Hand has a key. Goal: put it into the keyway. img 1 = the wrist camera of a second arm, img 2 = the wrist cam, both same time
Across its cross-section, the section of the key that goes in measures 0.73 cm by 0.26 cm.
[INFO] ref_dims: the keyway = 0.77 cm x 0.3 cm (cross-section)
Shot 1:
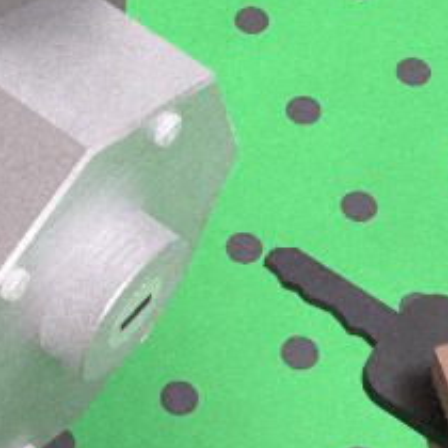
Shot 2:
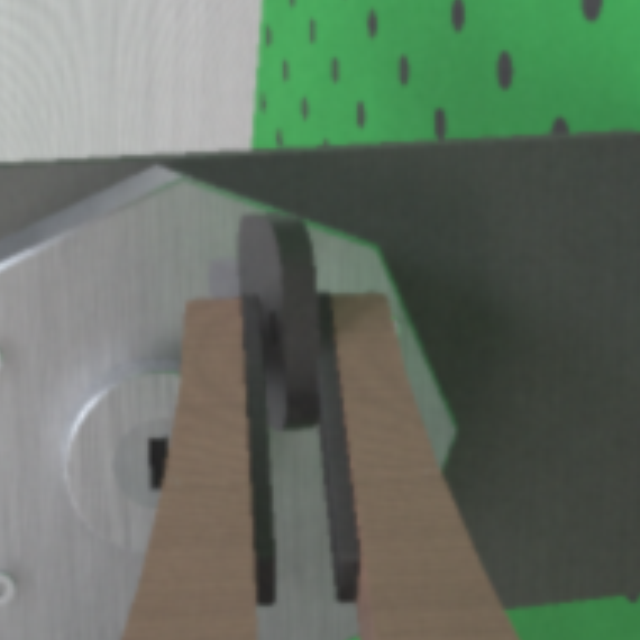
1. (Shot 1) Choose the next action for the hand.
Swing the key's tail end 2° toward the bottom of the picture, pivoting on its tip. Shift the key 19.7 mm toward the bottom of the picture and 20.1 mm to the near side. Then guide it straight in.
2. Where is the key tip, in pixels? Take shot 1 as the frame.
(267, 256)
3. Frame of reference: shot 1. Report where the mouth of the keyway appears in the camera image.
(135, 312)
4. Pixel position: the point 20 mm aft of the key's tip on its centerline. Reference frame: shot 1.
(366, 320)
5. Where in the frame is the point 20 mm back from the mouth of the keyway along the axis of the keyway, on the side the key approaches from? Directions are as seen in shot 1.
(234, 385)
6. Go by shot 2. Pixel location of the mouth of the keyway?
(159, 463)
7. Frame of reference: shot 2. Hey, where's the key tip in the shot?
(217, 283)
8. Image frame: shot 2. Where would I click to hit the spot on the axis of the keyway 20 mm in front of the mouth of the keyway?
(181, 508)
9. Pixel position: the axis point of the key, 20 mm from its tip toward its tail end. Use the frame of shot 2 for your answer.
(247, 300)
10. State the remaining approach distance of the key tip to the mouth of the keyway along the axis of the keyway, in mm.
7.7 mm
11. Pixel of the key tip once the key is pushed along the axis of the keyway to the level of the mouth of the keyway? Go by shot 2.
(207, 274)
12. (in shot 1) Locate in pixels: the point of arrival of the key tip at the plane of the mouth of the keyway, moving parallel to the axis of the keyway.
(231, 231)
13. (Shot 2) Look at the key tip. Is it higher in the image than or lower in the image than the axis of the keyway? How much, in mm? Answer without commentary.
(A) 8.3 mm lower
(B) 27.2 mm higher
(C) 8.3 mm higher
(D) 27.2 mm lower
B
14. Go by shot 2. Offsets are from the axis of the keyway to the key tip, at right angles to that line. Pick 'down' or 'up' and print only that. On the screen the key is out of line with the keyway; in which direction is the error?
up
